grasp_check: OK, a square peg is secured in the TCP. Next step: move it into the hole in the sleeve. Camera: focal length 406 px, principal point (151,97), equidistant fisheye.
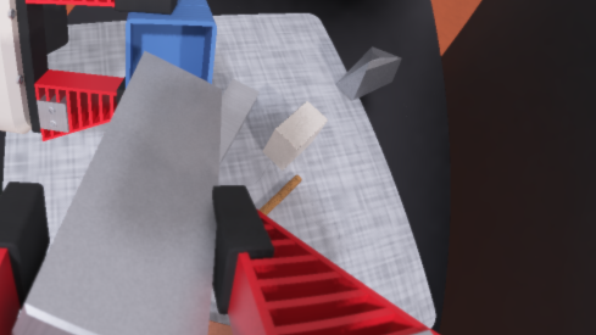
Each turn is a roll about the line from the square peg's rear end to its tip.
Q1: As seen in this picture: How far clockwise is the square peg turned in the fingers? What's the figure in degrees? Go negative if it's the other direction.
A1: +23

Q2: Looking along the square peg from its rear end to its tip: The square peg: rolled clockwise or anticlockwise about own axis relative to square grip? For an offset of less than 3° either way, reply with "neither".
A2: Clockwise

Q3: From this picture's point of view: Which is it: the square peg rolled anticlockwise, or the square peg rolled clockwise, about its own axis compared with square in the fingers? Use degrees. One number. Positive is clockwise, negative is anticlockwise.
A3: +23

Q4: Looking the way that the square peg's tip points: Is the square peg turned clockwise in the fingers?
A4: Yes
